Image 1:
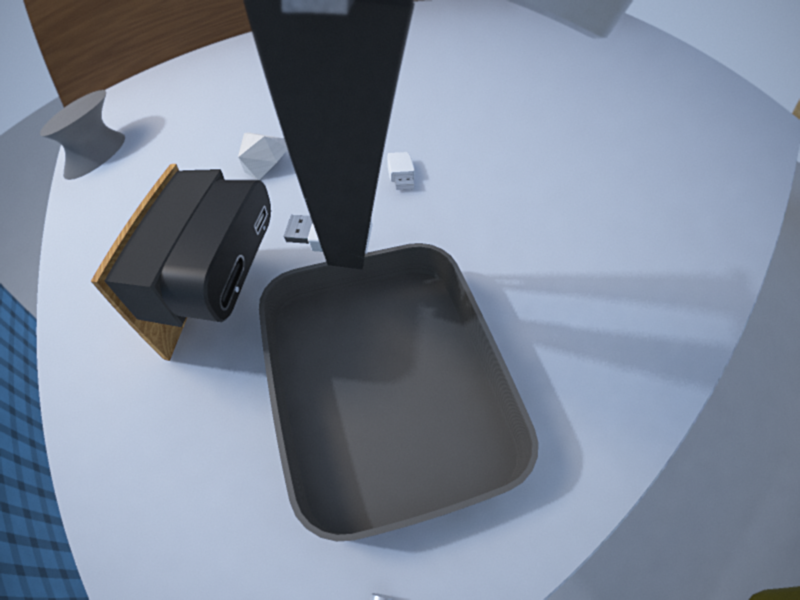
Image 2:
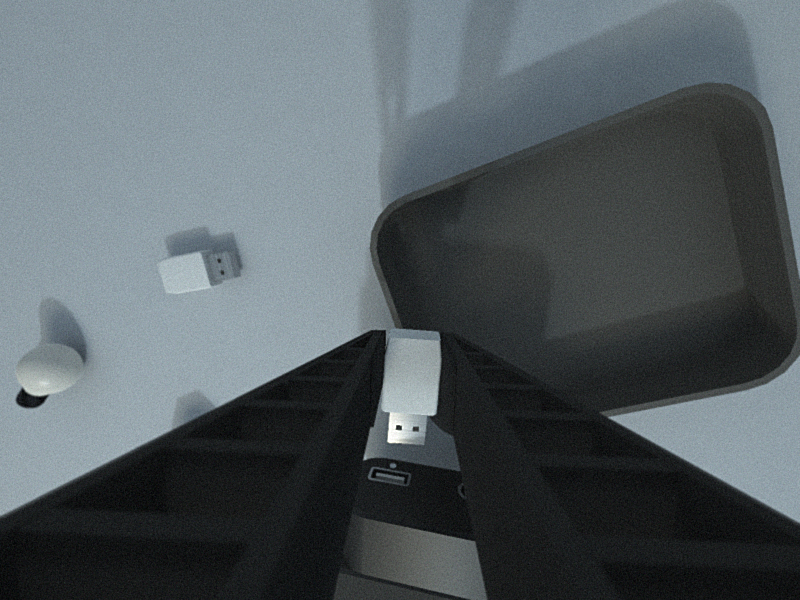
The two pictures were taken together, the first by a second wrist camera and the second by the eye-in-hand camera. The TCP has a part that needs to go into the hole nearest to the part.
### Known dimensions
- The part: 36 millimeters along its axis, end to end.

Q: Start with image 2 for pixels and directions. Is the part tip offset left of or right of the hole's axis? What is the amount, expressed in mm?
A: 5 mm right

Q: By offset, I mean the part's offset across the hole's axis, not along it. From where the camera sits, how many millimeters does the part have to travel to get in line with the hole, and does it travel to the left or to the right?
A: 5 mm, to the left

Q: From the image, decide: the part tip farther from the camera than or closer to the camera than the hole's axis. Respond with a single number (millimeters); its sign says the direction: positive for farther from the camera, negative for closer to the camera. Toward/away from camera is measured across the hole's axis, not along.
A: -1

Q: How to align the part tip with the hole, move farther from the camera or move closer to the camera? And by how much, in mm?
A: 1 mm farther

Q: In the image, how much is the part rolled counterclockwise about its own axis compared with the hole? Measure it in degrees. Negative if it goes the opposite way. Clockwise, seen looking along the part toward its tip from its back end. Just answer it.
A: +9

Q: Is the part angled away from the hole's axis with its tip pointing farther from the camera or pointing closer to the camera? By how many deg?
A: 1° farther
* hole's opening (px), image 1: (261, 219)
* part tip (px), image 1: (288, 228)
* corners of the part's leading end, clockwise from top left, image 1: (290, 214), (293, 220), (285, 242), (283, 236)
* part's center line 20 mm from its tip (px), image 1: (331, 231)
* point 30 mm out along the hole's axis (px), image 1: (323, 223)
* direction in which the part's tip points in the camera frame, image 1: [-0.99, -0.10, 0.06]
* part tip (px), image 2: (406, 439)
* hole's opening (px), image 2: (389, 476)
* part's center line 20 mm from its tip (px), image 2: (410, 383)
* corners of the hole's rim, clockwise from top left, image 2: (373, 468), (409, 474), (406, 484), (369, 477)
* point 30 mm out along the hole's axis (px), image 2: (394, 394)
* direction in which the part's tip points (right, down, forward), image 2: [-0.07, 0.96, 0.26]
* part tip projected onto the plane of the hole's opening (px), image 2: (403, 479)
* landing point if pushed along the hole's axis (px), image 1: (257, 226)
